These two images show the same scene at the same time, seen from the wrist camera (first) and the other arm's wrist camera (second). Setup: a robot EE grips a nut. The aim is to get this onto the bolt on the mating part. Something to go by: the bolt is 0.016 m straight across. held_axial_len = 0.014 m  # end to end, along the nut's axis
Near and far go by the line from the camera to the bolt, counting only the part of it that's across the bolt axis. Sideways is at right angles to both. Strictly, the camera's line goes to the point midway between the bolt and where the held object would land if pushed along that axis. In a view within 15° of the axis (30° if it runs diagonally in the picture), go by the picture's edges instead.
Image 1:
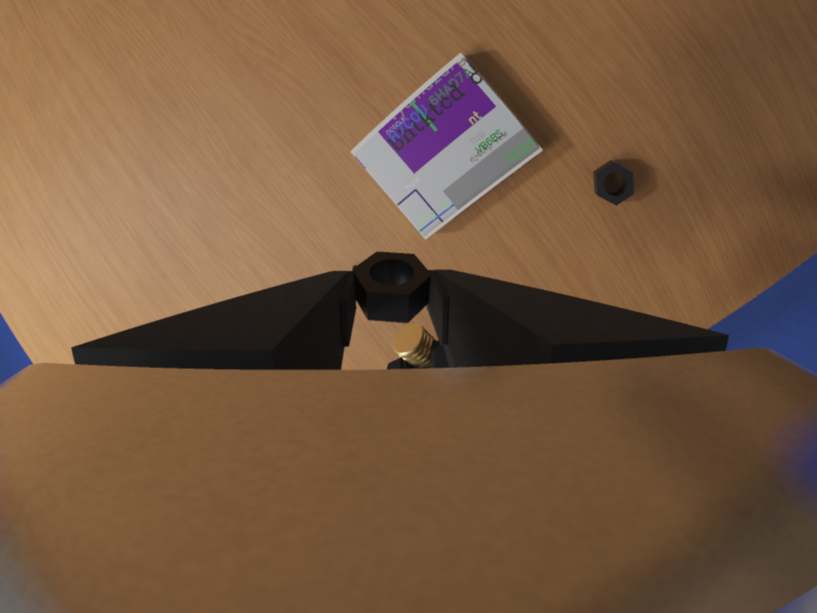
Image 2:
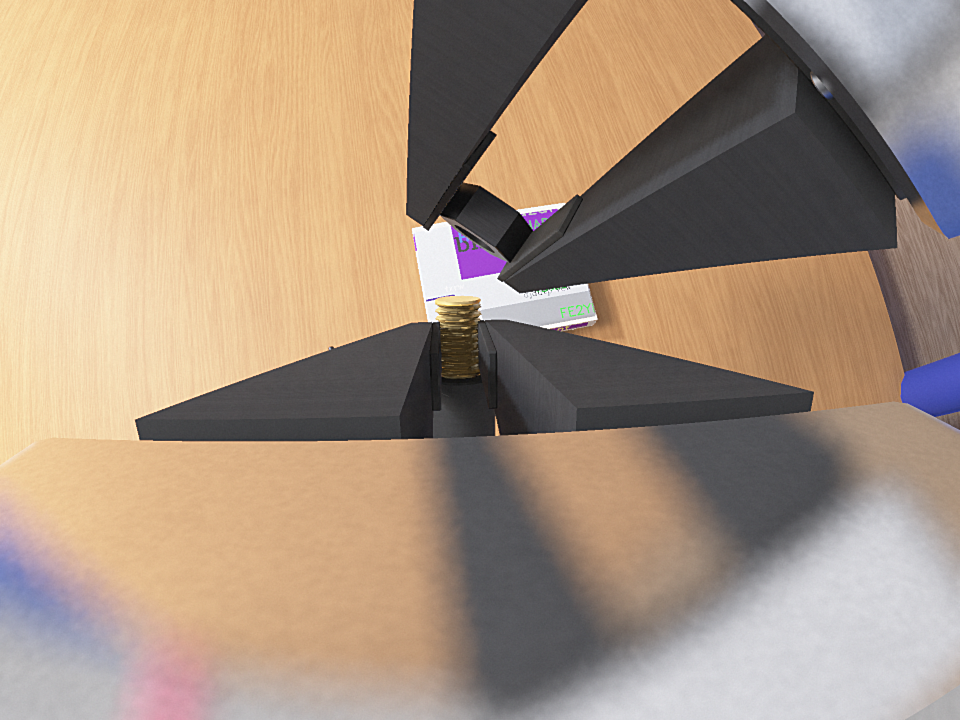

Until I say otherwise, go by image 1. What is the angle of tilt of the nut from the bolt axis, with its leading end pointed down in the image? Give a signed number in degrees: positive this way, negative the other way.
33
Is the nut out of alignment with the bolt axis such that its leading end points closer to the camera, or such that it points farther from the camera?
farther
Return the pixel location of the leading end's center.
(391, 300)
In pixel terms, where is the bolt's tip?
(407, 338)
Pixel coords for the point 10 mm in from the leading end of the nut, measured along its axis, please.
(391, 279)
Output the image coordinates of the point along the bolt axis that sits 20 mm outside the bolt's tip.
(378, 311)
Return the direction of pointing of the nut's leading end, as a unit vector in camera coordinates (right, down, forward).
[-0.02, 0.75, 0.66]
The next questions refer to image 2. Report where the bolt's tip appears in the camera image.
(457, 298)
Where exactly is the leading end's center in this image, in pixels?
(474, 238)
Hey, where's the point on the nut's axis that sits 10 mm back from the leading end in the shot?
(491, 214)
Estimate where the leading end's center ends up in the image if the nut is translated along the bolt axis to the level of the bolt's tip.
(475, 296)
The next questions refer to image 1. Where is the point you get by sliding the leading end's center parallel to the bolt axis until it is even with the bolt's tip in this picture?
(419, 326)
